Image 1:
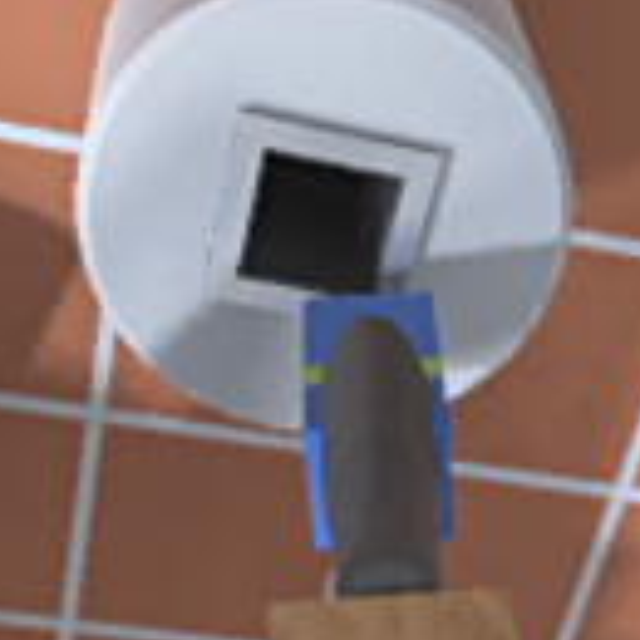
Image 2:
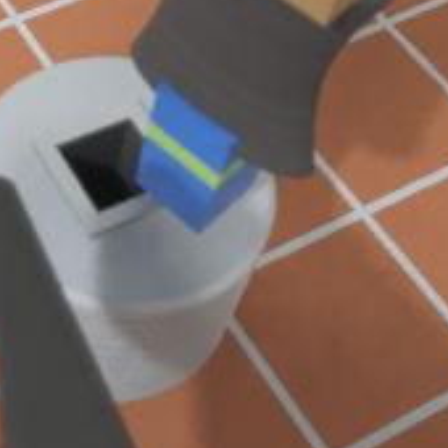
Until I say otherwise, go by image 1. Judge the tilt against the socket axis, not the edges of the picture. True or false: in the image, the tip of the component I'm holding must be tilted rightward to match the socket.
False
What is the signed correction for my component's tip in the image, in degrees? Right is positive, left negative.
-2°
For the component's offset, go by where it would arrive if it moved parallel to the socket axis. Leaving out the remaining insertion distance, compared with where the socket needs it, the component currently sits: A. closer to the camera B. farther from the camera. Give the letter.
B
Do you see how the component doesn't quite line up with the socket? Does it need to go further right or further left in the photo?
It needs to go further left.
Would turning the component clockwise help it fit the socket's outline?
Yes.
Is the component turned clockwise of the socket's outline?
No.
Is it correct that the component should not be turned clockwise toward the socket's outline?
No
